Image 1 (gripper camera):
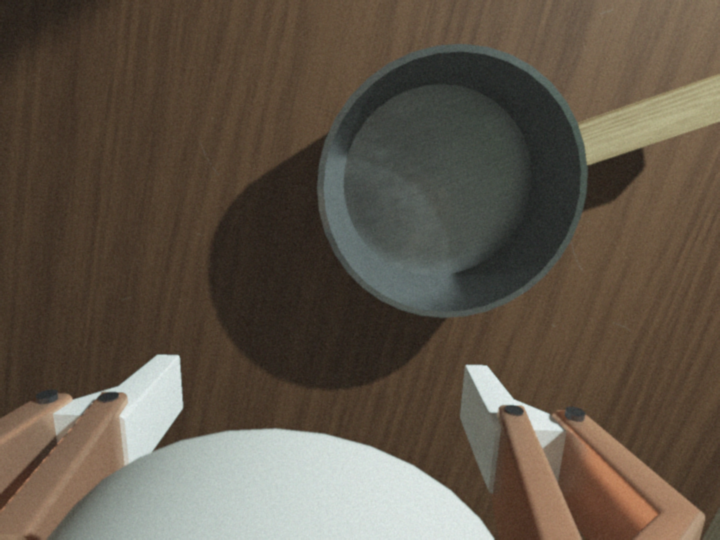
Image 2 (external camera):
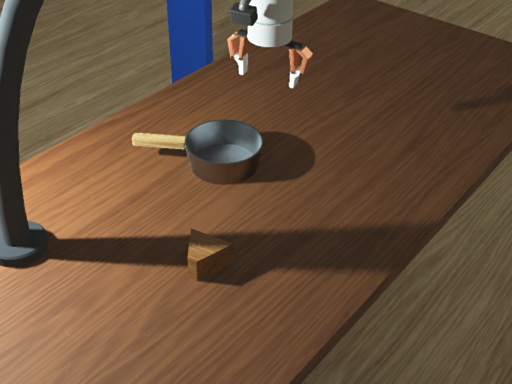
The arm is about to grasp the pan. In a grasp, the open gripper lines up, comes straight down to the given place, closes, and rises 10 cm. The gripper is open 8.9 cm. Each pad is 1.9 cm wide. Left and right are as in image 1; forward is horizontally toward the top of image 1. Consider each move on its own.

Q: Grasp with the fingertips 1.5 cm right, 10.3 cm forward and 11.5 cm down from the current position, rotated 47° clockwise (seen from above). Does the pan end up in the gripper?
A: No

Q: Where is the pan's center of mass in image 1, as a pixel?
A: (451, 182)

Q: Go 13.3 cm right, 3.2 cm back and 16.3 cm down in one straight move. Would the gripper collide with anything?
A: Yes.
